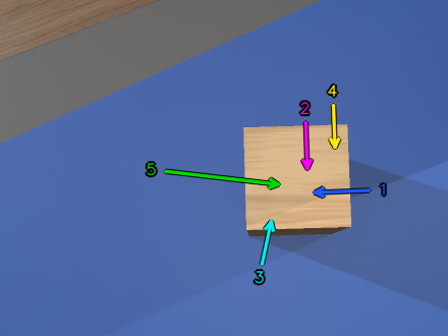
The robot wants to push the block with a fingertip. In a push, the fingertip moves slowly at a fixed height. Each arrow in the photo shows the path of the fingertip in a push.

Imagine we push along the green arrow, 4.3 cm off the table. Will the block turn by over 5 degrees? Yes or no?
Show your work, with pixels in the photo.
The push goes from (165, 171) to (278, 184).
In the photo, it goes mostly right.
The center of mass is at (292, 186).
The push's line passes through the center of mass.
Pushing right, through the center of mass, slides it with almost no turn.
Answer: No
